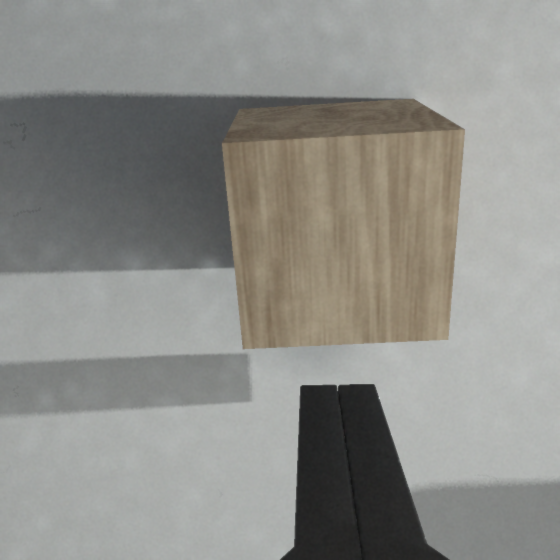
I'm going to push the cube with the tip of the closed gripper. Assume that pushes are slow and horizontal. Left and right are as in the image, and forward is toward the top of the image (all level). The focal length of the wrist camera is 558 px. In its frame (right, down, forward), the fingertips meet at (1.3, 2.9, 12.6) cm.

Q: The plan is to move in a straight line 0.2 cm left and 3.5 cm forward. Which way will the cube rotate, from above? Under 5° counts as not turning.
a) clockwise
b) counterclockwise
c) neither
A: c

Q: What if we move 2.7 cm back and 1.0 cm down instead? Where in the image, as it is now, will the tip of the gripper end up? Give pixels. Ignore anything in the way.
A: (329, 468)

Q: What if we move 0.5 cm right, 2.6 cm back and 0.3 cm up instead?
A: (354, 507)
